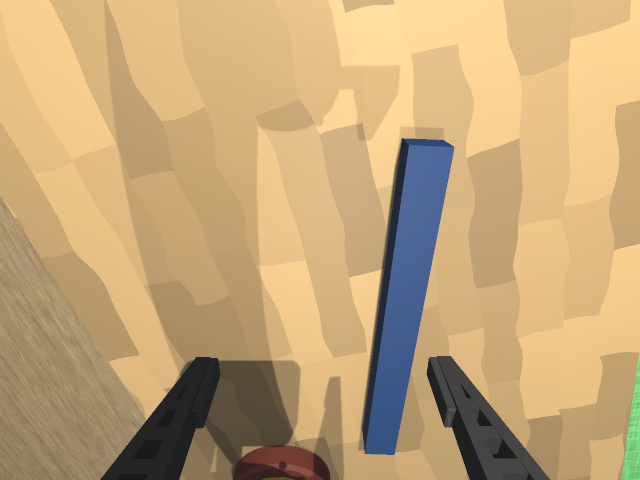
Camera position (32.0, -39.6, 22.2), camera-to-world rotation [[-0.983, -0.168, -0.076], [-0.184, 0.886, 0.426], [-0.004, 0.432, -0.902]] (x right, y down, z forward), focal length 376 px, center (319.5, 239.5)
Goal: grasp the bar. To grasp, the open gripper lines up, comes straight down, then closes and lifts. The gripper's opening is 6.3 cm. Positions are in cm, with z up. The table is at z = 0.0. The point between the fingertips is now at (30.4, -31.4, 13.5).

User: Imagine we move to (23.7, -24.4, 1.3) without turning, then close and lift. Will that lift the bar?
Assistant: Yes.
